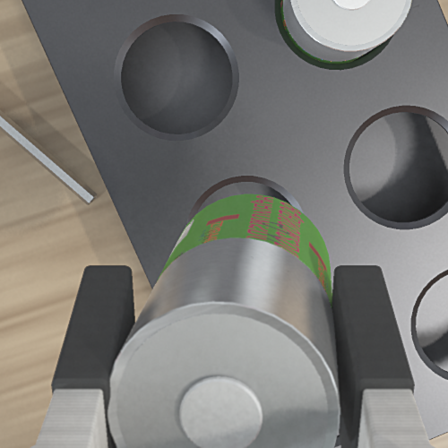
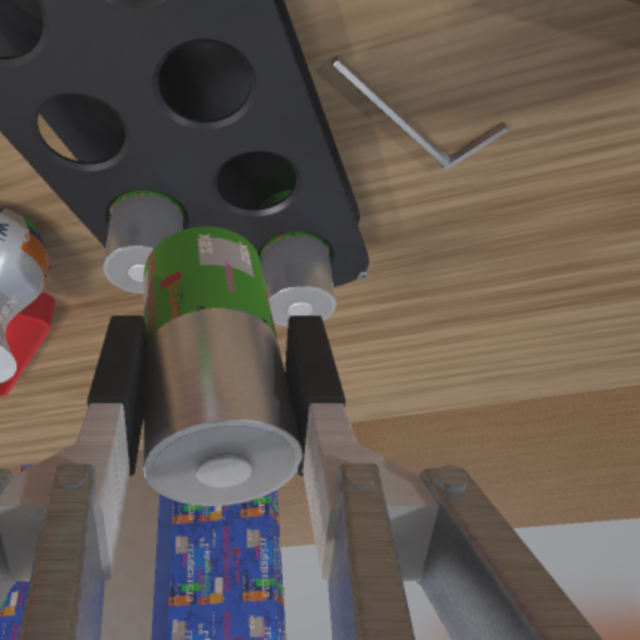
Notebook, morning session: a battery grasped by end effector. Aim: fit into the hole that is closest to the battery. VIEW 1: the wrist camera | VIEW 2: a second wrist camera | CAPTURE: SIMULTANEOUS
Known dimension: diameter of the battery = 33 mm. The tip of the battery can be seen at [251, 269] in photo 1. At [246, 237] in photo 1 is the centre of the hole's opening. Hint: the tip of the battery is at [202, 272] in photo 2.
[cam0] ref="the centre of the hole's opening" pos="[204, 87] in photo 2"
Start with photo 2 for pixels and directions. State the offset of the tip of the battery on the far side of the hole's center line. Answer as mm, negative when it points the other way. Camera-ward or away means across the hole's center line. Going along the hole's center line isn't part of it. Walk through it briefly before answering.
Tip at [202, 272], hole at [204, 87]
Gap along the axis ≈ 83.1 mm
Pushed straight in, it lands at [205, 94]
Its miss has a component of 7.5 px to the far side
Scale that way ≈ 2.34 px/mm
Offset = 7.5 / 2.34 = 3.2 mm
Answer: 3.2
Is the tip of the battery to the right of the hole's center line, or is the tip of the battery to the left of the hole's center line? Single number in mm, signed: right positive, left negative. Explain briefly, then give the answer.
Tip at [202, 272], hole at [204, 87]
Gap along the axis ≈ 83.1 mm
Pushed straight in, it lands at [205, 94]
Its miss has a component of 1.3 px right
Scale that way ≈ 2.73 px/mm
Offset = 1.3 / 2.73 = 0.5 mm
Answer: 0.5
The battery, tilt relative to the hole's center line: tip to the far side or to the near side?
far side
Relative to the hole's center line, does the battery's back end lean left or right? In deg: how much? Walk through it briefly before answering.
Tip at [202, 272]
50 mm back along its center line: [219, 422]
If it were straight, that would be at [199, 442]
The difference has a component of 18.7 px right
At about 4.43 px/mm, that's 18.7 / 4.43 = 4.2 mm
Its back end leans asin(4.2 / 50) = 5° that way, so its tip points left
Answer: right, 5°
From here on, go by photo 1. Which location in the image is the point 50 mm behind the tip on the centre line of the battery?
[228, 377]
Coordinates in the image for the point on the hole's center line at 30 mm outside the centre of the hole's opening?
[248, 250]
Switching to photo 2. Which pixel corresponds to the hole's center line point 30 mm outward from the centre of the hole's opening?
[203, 140]
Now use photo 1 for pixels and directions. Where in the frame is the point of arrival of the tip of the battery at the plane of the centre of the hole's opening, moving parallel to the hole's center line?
[245, 226]
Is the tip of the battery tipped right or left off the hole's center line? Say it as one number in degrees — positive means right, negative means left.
5
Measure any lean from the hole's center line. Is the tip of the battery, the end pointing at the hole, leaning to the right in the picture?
Yes
